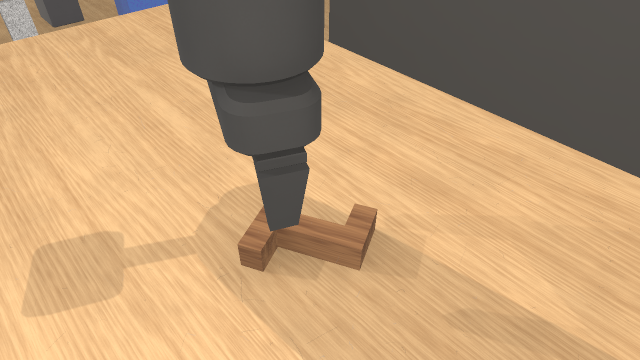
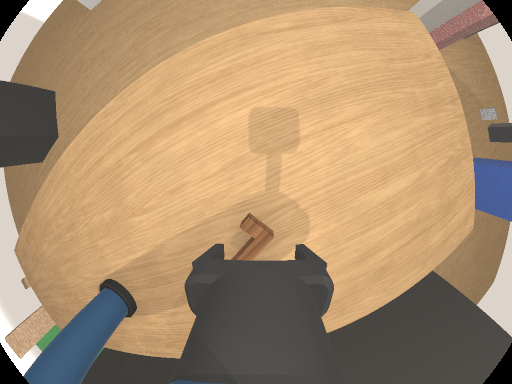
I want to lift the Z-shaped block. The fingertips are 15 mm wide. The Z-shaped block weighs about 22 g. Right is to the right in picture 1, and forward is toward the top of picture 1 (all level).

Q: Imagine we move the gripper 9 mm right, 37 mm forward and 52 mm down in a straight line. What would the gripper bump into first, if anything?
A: The Z-shaped block
